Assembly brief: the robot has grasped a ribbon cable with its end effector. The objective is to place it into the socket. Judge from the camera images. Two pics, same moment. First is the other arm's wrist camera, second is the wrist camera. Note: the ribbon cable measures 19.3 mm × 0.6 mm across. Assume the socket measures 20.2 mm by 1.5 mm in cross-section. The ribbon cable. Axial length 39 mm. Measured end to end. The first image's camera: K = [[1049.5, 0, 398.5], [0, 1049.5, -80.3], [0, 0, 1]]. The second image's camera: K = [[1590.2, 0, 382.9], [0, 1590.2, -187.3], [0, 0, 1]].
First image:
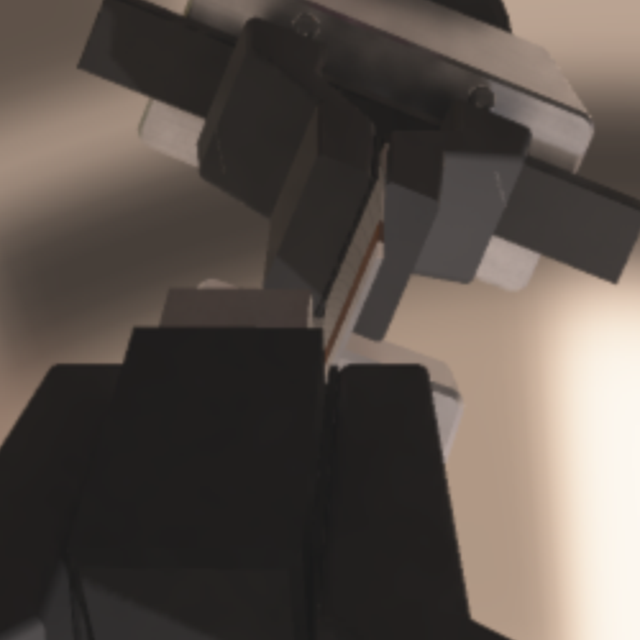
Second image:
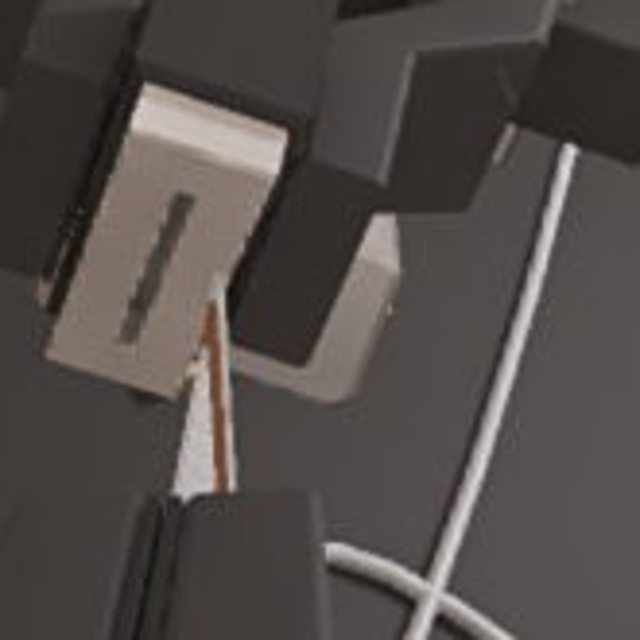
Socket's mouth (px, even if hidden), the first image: [252, 409]
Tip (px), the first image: [343, 343]
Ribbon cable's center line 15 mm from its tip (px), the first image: [351, 280]
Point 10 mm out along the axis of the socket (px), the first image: [266, 321]
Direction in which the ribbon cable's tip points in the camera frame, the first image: [0.00, 0.08, -1.00]
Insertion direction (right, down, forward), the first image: [-0.01, 0.45, -0.89]
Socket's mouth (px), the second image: [153, 274]
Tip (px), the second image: [225, 390]
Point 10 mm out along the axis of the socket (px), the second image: [121, 379]
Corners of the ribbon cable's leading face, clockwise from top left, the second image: [214, 275], [223, 274], [236, 502], [228, 502]
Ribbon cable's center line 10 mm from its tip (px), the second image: [212, 475]
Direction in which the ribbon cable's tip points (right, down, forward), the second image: [0.00, -0.22, 0.98]
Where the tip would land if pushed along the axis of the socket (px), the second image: [254, 271]
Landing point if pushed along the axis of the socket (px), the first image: [336, 443]
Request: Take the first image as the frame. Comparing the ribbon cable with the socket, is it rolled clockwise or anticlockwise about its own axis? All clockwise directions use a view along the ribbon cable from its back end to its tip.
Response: Anticlockwise
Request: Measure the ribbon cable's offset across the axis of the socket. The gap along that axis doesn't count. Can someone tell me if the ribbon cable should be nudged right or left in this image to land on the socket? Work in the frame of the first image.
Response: It should be nudged left.
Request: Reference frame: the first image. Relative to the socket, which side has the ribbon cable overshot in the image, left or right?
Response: Right
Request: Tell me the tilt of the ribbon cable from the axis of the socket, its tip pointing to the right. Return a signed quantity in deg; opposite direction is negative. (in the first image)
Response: -2
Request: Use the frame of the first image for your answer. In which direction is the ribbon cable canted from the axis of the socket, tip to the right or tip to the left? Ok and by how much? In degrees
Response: 2° left
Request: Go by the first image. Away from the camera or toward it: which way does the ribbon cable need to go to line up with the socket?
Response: toward
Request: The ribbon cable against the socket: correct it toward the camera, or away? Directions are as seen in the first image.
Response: toward the camera
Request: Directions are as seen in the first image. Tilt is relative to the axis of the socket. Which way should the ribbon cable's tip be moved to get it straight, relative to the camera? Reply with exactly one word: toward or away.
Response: away
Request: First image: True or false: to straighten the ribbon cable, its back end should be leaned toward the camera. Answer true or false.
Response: true
